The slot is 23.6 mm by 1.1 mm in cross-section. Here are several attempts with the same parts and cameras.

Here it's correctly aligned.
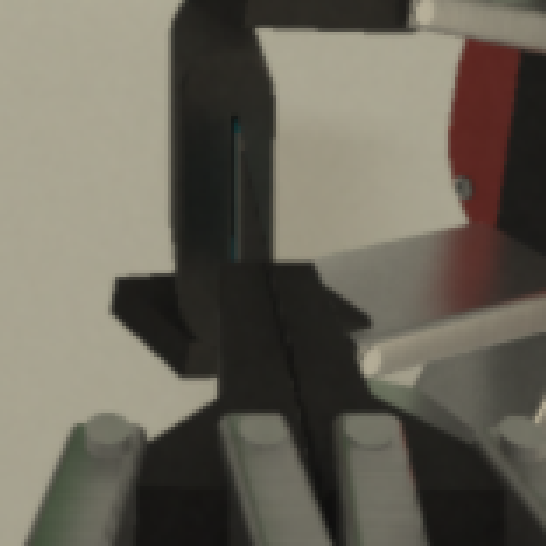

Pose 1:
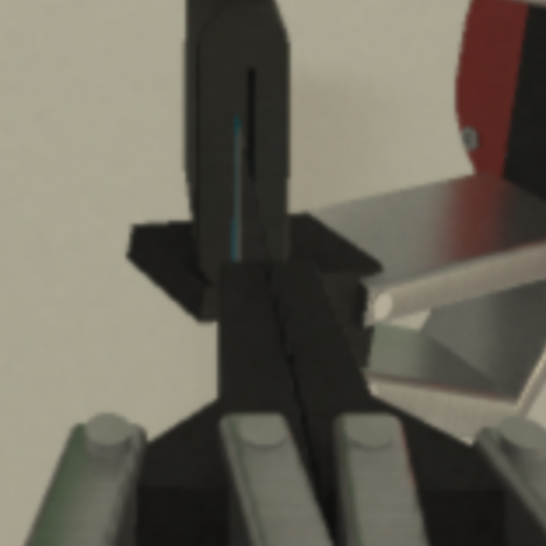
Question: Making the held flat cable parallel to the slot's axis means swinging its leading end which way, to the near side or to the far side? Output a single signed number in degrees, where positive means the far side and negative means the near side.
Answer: 0
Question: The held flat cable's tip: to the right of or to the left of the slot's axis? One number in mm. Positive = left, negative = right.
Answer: +3.8
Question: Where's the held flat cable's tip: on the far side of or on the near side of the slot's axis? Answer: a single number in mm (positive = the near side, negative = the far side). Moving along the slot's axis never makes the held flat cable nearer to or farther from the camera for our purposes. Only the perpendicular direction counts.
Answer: -3.8
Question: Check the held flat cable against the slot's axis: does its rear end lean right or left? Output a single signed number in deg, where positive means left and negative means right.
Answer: 0
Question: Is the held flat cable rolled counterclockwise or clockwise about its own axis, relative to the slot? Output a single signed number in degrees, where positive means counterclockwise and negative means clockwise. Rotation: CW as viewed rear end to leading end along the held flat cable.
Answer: 0
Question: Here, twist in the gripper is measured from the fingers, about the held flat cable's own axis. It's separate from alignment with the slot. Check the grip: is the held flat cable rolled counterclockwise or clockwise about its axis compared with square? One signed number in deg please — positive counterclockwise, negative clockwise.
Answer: 0
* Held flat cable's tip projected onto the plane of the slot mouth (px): (232, 172)

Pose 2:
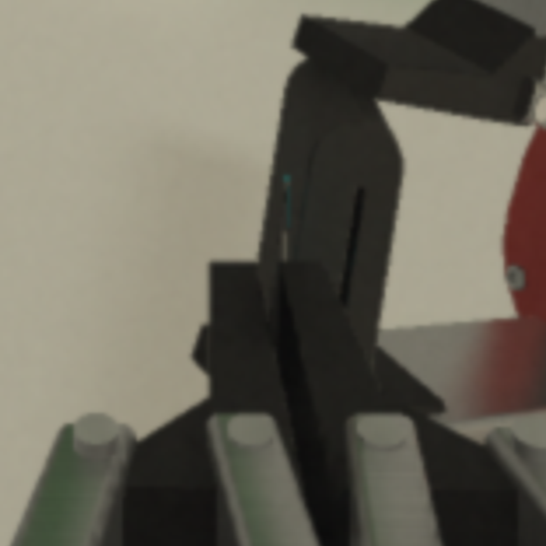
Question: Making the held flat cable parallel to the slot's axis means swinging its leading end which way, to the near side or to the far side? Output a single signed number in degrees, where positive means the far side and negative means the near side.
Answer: -16
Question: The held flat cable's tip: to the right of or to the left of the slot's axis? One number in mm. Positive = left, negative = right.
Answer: +9.0
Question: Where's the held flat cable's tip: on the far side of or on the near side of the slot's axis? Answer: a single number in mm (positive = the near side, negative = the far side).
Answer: +5.4
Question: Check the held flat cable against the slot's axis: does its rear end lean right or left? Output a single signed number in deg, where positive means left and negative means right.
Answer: +5
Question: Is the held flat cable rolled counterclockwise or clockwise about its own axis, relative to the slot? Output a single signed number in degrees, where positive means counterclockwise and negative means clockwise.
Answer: +7
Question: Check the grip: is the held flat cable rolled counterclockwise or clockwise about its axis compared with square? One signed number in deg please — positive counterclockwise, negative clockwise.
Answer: -3
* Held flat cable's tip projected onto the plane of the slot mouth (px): (282, 247)

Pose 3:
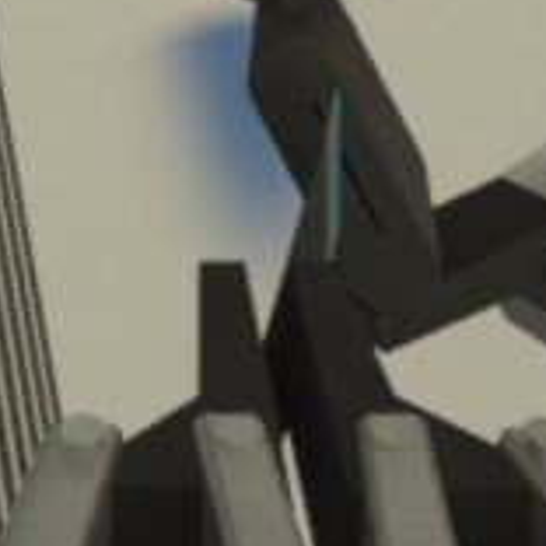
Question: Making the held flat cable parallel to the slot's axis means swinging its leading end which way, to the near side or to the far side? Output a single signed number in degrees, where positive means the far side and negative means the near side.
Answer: +6
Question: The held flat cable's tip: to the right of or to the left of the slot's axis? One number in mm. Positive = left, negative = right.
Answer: +1.3
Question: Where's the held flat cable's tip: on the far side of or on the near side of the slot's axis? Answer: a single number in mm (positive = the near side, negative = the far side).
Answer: +3.2
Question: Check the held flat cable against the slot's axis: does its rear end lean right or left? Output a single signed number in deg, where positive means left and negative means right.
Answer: +11
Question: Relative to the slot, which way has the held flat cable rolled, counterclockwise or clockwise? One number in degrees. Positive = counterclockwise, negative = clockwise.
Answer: -28
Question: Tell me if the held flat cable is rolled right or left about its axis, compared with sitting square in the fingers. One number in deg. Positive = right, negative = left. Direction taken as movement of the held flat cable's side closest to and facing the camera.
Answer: -2
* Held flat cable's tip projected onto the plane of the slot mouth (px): (337, 149)
